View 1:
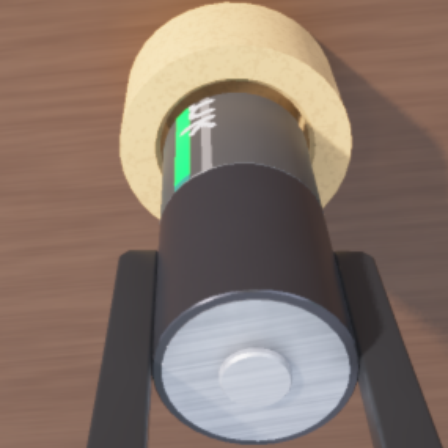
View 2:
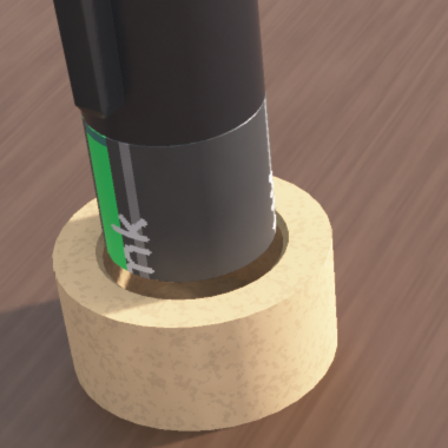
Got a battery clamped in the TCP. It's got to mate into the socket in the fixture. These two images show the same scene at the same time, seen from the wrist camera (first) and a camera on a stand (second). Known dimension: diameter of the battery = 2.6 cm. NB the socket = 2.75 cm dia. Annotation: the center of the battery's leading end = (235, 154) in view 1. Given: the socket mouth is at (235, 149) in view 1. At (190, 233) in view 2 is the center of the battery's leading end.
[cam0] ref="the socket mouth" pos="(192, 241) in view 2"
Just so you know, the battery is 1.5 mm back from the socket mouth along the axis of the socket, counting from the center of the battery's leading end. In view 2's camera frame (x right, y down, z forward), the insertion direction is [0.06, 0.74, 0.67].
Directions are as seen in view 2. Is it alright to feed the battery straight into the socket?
Yes. It's lined up and straight, so slide it straight in.

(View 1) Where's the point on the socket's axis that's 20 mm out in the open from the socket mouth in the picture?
(241, 216)

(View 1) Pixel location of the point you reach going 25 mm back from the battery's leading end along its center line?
(243, 243)

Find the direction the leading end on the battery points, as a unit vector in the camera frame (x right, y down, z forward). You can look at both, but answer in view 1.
[0.03, -0.39, 0.92]

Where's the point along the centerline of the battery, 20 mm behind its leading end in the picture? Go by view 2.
(175, 114)

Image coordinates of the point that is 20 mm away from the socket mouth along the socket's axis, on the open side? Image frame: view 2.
(176, 124)

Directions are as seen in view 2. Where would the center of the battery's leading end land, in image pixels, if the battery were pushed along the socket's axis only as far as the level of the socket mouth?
(191, 241)

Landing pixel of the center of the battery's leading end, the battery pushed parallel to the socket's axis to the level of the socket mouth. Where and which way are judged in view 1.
(234, 150)

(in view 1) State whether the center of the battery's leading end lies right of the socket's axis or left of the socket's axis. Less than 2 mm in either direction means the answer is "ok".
ok
